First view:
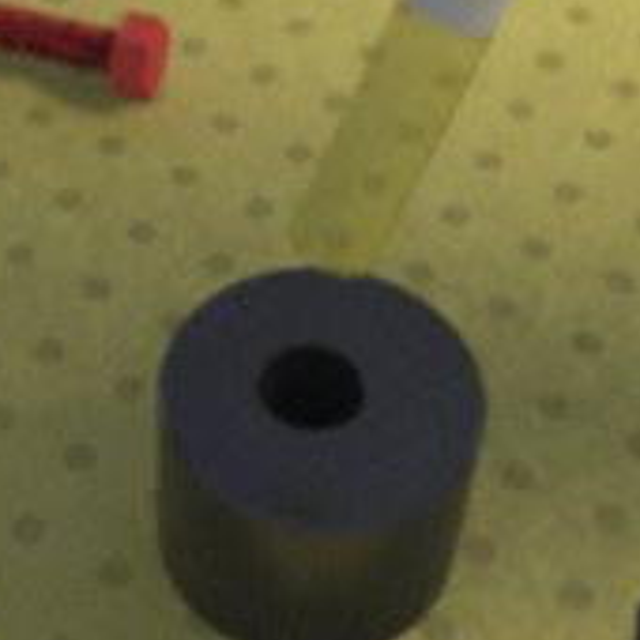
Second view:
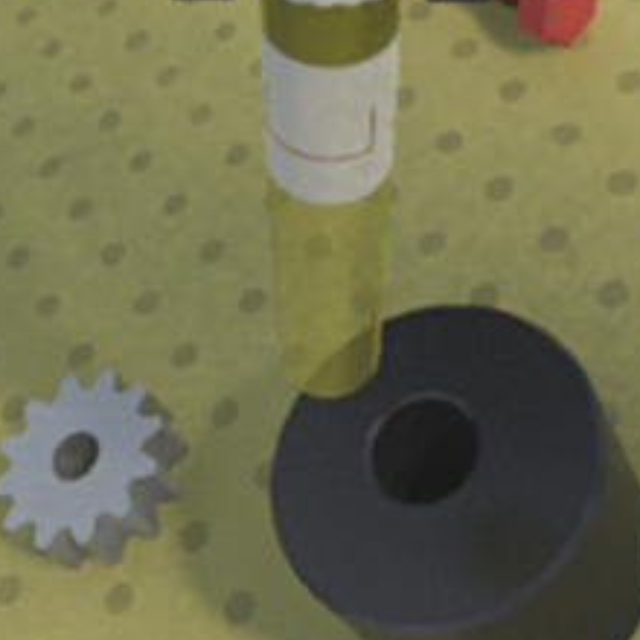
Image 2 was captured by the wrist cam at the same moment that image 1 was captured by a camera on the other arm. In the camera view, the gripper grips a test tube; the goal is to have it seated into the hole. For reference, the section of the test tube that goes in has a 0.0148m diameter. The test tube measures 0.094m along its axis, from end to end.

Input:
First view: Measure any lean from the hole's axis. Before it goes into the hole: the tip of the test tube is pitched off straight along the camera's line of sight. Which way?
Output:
Toward the lens
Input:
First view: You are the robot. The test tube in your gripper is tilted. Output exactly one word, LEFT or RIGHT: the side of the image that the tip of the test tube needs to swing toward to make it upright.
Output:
RIGHT
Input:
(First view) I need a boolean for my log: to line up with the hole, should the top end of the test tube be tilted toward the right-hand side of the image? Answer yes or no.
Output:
no
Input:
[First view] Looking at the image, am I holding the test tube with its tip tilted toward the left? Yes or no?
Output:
Yes
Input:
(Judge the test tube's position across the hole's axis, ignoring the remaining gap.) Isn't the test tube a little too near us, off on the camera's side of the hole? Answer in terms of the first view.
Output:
Yes
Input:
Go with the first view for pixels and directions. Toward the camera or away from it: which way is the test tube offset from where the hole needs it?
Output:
Toward
